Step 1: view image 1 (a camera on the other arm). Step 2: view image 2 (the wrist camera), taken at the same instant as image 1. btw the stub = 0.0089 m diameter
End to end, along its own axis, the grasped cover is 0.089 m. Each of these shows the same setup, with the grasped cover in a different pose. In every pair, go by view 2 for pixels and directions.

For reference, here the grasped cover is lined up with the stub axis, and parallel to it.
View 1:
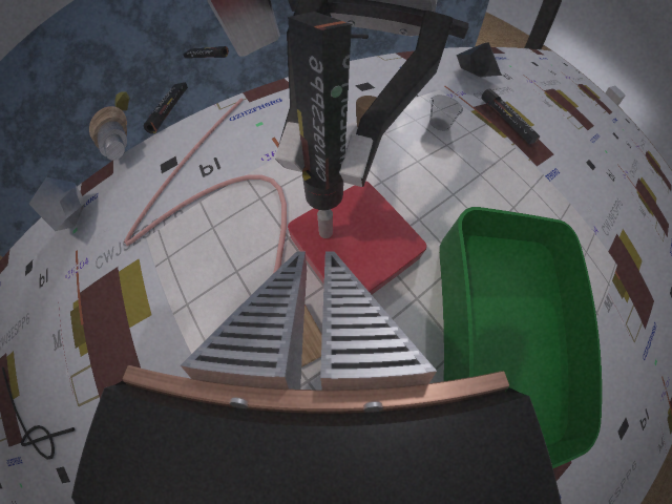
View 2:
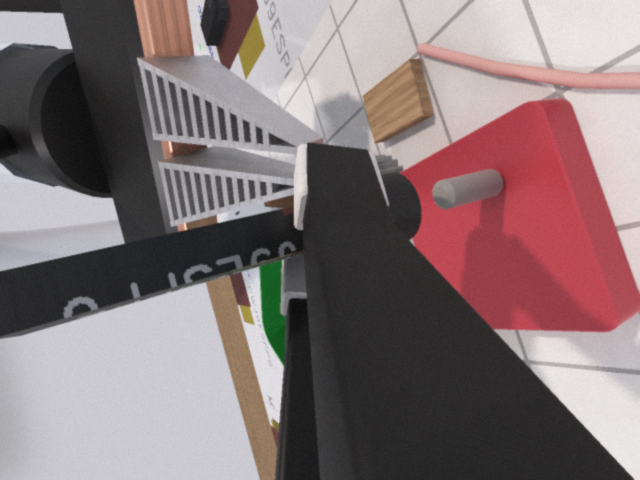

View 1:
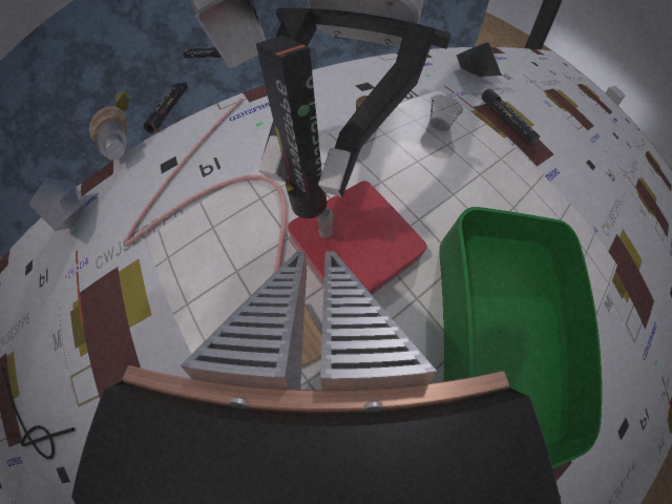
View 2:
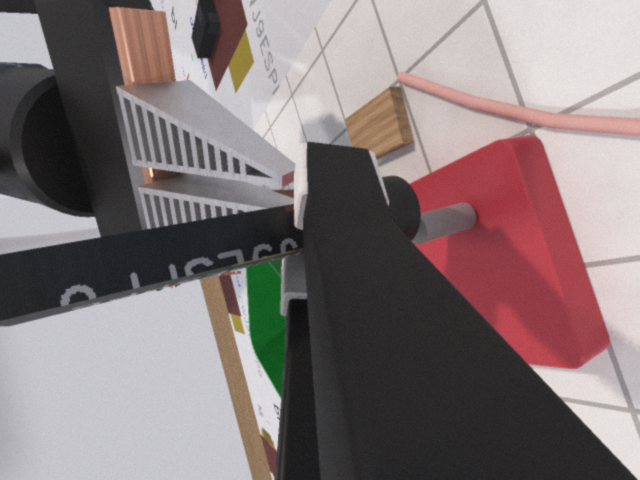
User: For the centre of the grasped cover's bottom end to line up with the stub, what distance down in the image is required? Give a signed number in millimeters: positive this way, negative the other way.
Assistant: 7.0
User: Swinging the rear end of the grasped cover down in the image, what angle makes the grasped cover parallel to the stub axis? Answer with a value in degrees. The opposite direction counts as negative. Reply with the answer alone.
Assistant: 1
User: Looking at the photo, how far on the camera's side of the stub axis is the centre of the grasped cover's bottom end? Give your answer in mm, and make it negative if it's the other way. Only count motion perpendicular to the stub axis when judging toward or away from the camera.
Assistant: 4.9
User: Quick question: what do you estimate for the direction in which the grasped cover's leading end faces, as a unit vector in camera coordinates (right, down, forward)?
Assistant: [0.85, -0.20, 0.49]
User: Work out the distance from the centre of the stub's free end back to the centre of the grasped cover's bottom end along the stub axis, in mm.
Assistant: 8.0

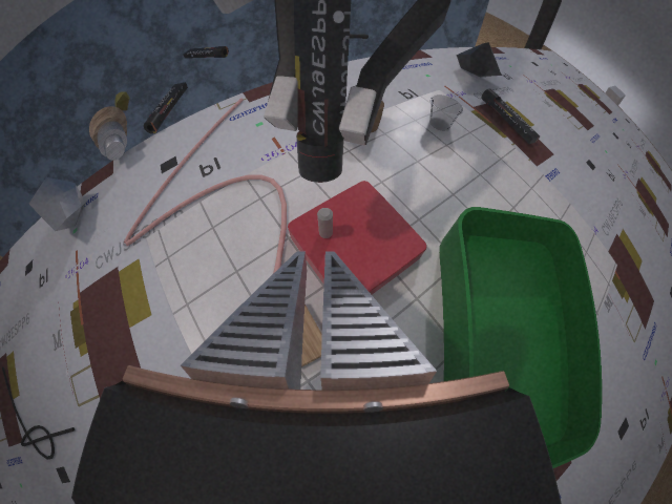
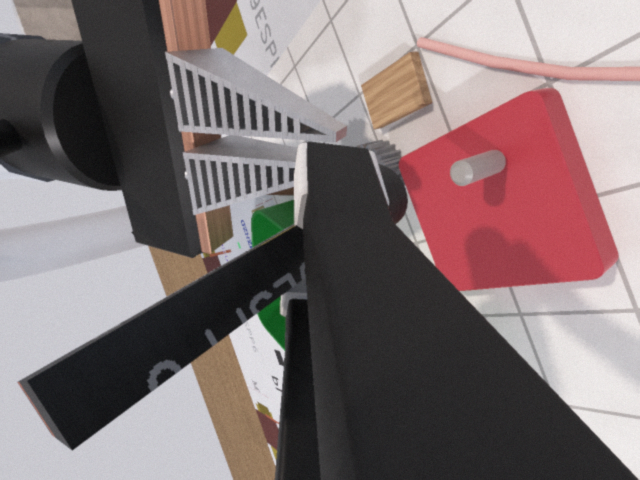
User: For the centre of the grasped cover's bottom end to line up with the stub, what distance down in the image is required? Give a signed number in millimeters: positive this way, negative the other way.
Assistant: 1.9
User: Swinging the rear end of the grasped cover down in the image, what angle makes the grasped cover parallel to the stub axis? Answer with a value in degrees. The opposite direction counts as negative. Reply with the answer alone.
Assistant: -8
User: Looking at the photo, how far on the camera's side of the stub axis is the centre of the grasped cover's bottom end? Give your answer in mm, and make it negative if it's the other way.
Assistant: -1.0
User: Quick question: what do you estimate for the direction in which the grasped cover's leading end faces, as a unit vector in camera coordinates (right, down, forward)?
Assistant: [0.61, -0.40, 0.69]
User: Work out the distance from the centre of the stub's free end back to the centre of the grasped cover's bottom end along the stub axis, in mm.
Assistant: 38.1

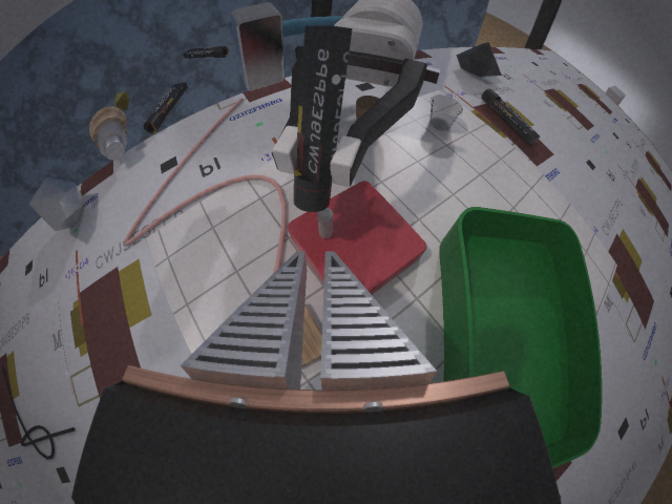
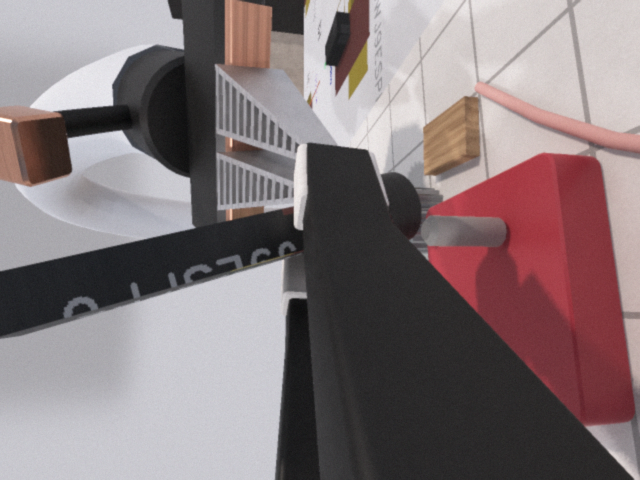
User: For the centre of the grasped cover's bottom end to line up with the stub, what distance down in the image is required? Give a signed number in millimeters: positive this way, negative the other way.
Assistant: 6.4
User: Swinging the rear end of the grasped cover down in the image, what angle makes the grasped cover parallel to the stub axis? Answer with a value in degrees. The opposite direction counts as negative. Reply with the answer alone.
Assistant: -13
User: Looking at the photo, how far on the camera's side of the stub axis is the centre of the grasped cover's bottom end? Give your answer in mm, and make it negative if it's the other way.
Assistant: 2.8
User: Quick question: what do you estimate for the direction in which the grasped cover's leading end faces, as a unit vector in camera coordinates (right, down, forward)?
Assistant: [0.86, -0.24, 0.46]
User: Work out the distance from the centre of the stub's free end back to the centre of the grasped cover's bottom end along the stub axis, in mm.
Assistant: 10.3

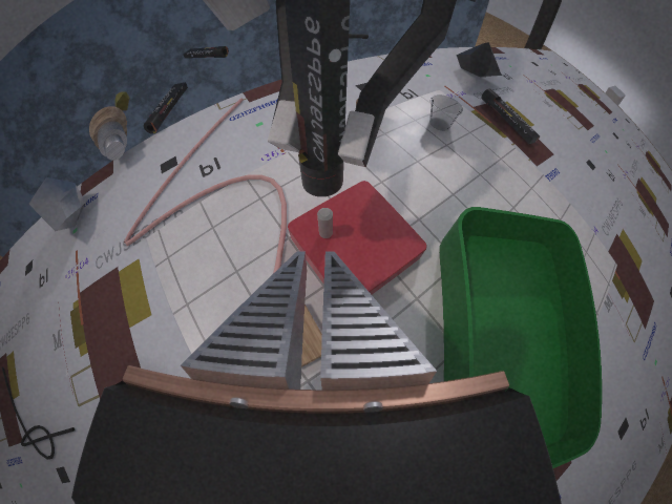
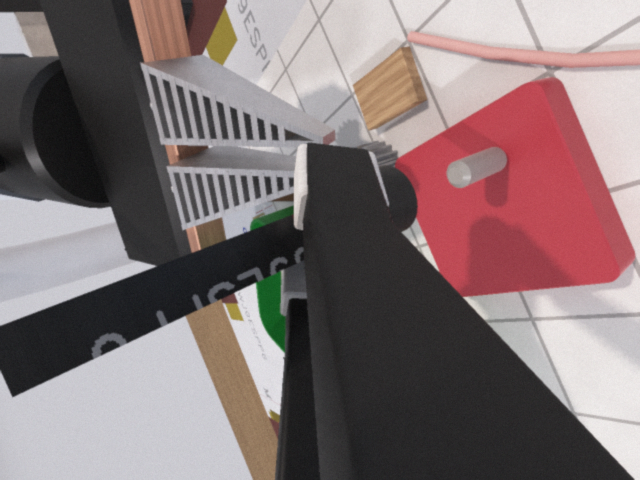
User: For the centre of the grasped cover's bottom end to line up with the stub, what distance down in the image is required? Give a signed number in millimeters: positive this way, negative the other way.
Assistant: 1.0
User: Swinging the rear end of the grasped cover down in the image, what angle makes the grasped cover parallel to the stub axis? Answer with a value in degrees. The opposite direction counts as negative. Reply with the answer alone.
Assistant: -1
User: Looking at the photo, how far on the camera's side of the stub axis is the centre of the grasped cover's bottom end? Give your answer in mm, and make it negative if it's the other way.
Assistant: -0.8
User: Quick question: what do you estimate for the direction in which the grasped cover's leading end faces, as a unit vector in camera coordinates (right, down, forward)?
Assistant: [0.77, -0.34, 0.54]
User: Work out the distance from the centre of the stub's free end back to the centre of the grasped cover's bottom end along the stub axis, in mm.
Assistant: 29.3
